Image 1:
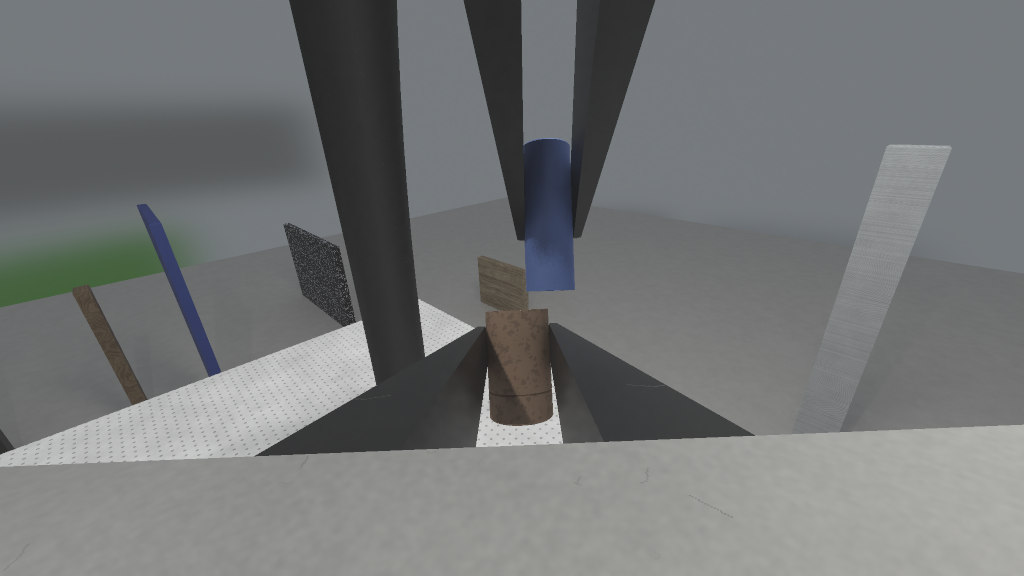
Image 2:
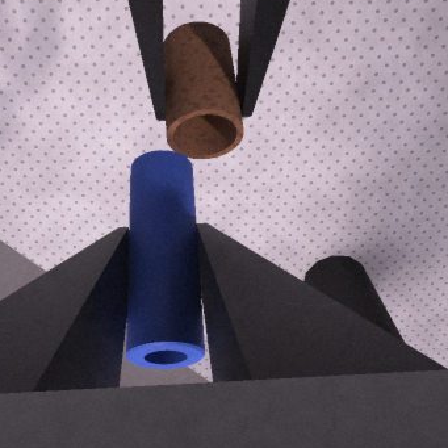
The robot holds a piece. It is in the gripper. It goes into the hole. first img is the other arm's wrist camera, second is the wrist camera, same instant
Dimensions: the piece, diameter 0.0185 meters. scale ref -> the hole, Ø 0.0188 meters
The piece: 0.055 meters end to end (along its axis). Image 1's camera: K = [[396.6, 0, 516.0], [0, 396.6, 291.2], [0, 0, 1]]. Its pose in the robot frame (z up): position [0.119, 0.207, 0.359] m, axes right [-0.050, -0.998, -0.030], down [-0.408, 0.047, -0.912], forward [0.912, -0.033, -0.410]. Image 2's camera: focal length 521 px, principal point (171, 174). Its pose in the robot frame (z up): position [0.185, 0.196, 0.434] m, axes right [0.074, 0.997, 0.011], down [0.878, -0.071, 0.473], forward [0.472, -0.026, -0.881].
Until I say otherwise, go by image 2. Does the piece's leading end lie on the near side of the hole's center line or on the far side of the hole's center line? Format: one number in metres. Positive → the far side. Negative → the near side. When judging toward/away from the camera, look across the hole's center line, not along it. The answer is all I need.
0.0062
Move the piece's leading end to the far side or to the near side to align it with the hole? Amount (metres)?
0.0062 m to the near side
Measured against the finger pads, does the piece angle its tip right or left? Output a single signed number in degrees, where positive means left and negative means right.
-1
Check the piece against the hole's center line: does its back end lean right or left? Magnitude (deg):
1 deg left
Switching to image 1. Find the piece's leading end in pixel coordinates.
(550, 290)
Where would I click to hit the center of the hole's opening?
(516, 310)
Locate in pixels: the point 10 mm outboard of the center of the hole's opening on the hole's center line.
(515, 282)
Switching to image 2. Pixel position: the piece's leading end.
(161, 169)
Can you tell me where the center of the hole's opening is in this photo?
(205, 135)
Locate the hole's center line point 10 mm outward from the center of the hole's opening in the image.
(208, 163)
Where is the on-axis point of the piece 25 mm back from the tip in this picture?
(163, 244)
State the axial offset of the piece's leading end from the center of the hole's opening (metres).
0.0067
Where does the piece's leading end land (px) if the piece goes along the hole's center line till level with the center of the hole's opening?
(161, 152)
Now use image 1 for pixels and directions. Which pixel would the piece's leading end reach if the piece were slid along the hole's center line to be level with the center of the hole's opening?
(551, 308)
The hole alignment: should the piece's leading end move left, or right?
left
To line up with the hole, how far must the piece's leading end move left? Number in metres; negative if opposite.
0.0130
